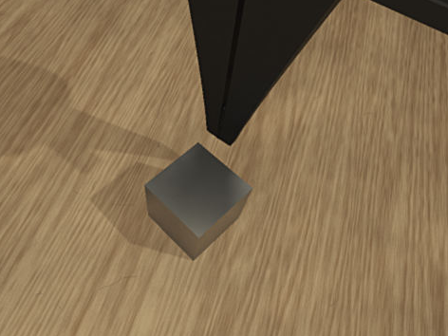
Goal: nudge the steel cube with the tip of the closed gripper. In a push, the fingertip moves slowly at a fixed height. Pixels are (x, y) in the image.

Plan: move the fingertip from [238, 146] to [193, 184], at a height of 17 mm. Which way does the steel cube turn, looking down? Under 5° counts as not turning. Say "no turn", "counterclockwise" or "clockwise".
counterclockwise
